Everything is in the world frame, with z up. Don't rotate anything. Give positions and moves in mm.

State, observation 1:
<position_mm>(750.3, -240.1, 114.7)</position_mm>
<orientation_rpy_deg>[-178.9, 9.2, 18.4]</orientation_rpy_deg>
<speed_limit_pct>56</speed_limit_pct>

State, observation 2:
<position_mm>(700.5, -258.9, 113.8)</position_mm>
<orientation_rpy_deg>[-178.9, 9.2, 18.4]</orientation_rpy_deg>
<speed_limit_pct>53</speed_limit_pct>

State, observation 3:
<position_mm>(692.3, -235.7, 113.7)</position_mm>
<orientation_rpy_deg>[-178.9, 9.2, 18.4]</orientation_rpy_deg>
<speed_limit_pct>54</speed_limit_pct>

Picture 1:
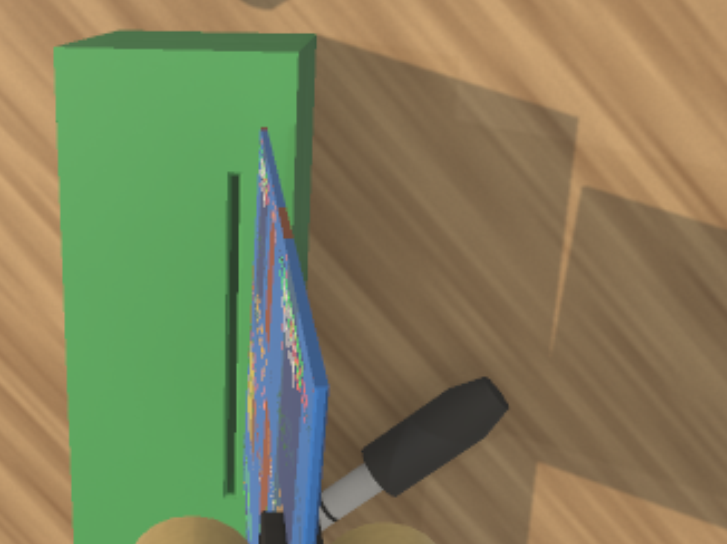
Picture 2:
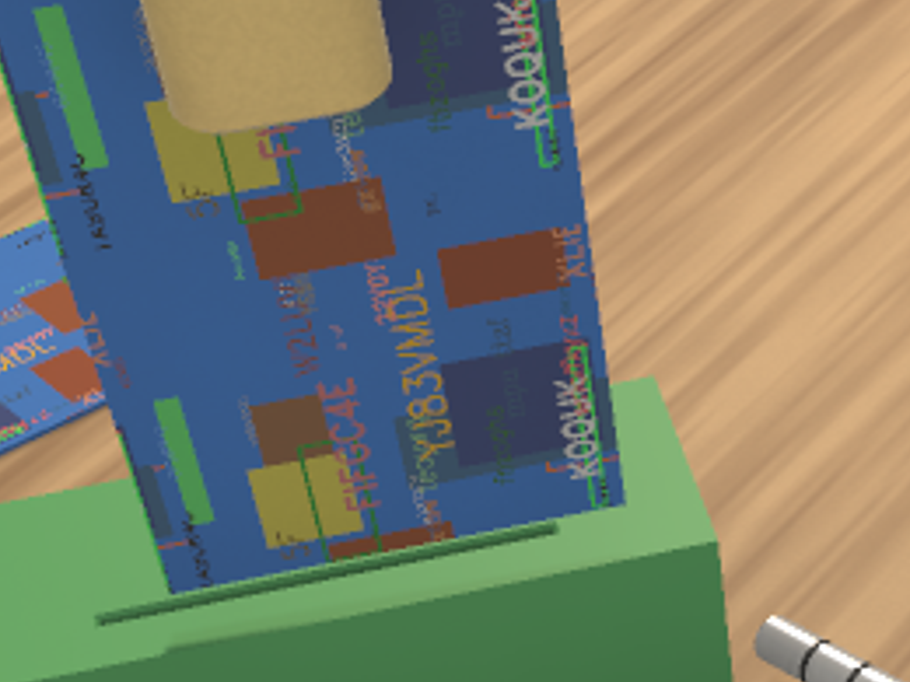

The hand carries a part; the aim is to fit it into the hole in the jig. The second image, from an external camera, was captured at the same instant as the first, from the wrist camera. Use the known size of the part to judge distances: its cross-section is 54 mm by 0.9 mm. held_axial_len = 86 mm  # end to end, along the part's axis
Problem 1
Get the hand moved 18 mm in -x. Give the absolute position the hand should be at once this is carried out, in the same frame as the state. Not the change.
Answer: (674.3, -235.7, 113.7)

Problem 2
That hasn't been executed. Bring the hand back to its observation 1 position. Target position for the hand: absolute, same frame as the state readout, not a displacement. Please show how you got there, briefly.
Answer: Now at (692.3, -235.7, 113.7)
Move by (58.0, -4.4, 1.0)
x: 692.3 + 58.0 = 750.3
y: -235.7 - 4.4 = -240.1
z: 113.7 + 1.0 = 114.7
Answer: (750.3, -240.1, 114.7)
